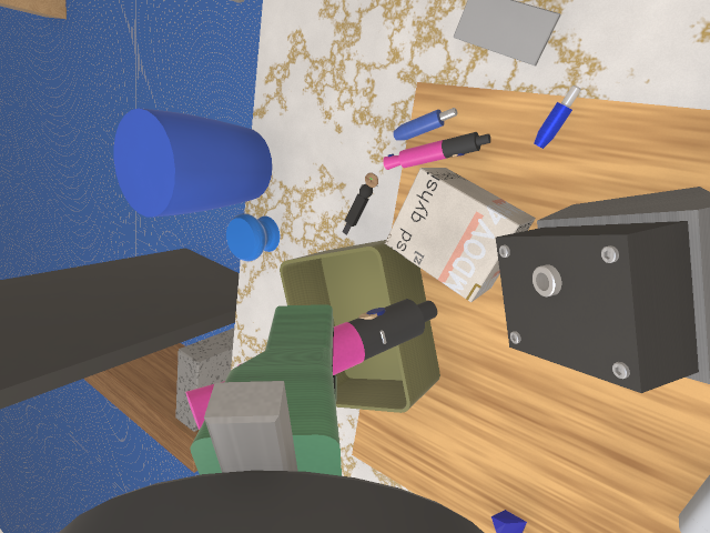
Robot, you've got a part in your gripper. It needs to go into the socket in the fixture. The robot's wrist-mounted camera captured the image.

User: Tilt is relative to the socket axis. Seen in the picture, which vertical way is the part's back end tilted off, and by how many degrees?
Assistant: Down, 8°
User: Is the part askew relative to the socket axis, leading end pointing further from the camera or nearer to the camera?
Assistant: Further
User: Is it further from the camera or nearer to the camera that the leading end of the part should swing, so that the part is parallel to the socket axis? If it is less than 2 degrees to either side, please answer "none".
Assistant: Nearer
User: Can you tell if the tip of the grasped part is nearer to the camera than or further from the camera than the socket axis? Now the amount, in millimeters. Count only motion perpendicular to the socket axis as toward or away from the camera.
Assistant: Further, 1.5 mm
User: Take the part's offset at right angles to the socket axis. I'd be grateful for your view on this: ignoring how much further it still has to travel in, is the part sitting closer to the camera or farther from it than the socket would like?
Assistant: farther
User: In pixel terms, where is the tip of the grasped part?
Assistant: [431, 308]
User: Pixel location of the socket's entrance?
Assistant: [542, 281]
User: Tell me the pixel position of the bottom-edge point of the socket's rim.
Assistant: [545, 290]
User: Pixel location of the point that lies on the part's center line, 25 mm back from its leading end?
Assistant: [365, 337]
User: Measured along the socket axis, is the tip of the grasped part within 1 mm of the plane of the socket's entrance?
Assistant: No
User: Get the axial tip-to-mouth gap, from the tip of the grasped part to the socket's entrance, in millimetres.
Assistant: 41.8 mm
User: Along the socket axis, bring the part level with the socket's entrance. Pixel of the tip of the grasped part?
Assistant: [539, 282]
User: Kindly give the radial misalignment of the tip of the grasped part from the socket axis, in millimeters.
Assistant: 1.5 mm
